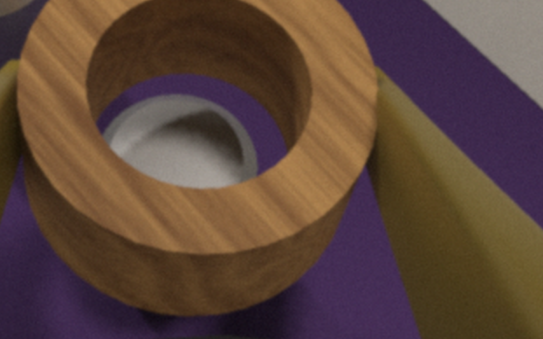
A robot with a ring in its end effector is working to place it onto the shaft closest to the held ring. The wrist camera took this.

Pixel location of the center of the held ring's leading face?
(187, 161)
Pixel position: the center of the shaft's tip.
(175, 159)
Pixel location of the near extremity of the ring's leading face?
(185, 316)
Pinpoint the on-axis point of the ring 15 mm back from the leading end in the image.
(196, 105)
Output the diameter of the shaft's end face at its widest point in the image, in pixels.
135 px
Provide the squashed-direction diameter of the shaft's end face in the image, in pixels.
121 px
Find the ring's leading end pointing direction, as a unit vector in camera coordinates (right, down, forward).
[-0.08, 0.49, 0.87]
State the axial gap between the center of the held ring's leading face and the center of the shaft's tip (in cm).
0.9 cm
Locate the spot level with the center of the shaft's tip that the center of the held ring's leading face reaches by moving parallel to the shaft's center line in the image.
(186, 192)
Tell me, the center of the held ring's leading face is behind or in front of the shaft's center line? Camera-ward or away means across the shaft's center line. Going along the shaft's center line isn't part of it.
in front
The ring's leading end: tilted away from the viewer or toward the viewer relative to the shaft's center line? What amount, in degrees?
toward, 0.6 degrees
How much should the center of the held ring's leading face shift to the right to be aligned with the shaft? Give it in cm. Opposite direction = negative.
-0.2
